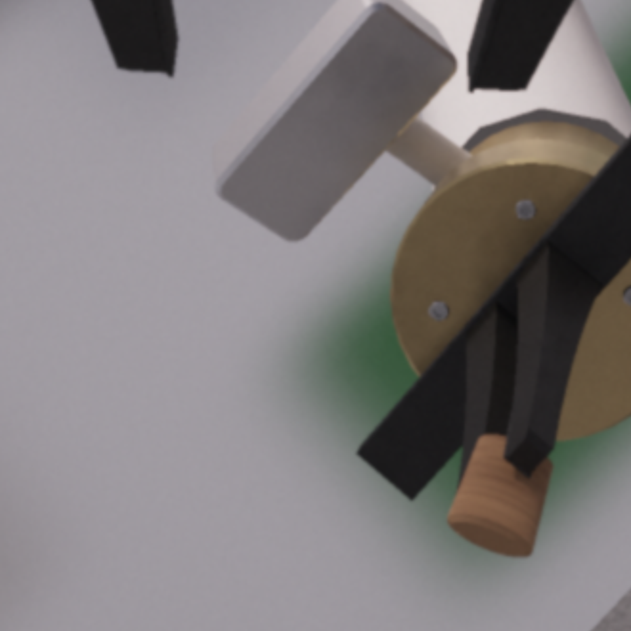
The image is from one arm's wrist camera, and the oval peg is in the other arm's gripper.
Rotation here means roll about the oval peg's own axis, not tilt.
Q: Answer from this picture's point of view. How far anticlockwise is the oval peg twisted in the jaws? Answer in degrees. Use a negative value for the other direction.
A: 23
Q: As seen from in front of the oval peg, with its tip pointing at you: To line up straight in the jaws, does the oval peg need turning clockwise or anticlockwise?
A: Clockwise
